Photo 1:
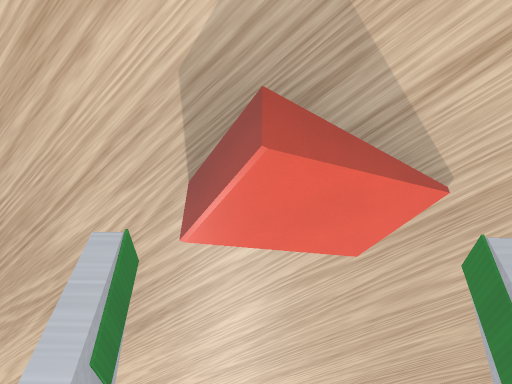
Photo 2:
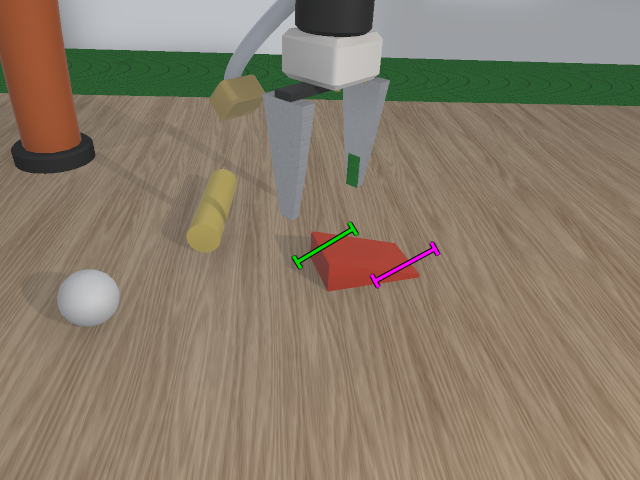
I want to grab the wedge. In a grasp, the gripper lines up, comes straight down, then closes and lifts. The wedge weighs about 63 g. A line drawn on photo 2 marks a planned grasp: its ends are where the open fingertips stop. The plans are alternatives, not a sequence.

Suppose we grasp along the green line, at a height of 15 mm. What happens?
It slips out as the fingers close.

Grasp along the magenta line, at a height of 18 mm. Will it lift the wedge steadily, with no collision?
No.

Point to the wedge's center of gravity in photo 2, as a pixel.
(352, 260)
